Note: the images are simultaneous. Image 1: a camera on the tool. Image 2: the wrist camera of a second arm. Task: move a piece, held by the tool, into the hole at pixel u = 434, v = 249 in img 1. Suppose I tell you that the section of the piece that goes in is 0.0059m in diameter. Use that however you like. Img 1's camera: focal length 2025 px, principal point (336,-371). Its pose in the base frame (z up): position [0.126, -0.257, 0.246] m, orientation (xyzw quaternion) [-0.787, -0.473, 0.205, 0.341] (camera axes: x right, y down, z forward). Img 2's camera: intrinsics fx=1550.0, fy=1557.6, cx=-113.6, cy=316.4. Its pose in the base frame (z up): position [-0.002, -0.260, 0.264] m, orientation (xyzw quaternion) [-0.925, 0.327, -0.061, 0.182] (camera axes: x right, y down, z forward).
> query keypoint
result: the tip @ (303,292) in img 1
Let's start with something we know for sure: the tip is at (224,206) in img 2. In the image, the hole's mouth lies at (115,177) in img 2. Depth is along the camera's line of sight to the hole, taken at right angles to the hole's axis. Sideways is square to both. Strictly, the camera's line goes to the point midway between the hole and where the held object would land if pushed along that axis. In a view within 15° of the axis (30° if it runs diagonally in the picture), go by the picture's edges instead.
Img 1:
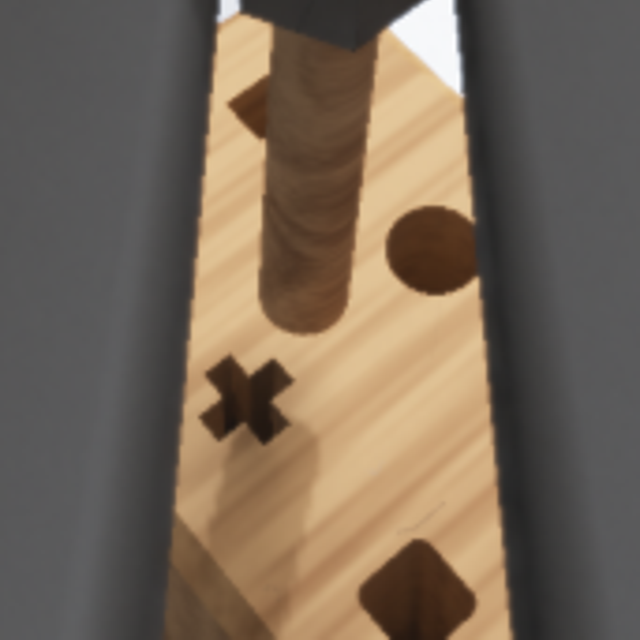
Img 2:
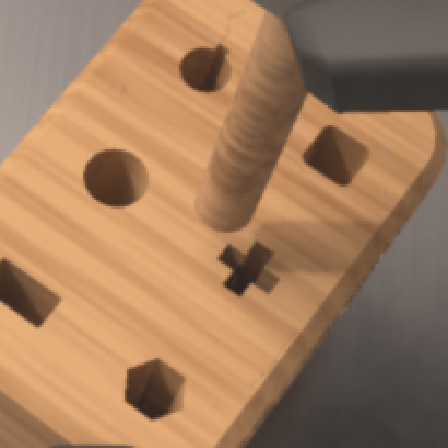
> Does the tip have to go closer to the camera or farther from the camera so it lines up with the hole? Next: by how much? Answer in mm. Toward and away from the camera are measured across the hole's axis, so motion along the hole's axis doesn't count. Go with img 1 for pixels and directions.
8 mm farther
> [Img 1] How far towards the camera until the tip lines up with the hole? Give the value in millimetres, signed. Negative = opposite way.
-8
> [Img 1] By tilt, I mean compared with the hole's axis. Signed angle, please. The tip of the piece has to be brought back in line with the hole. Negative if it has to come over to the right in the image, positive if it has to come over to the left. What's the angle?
-3°
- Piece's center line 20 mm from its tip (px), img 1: (317,124)
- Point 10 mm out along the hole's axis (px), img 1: (439,171)
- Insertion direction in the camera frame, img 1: [0.00, 0.73, 0.68]
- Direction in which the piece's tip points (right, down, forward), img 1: [-0.05, 0.71, 0.70]
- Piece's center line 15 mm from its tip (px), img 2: (257,124)
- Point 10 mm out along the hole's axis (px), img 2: (129,131)
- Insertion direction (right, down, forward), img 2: [0.01, 0.38, 0.93]
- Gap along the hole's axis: 8 mm
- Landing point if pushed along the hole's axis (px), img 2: (208,241)
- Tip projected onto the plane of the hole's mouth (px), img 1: (305,353)
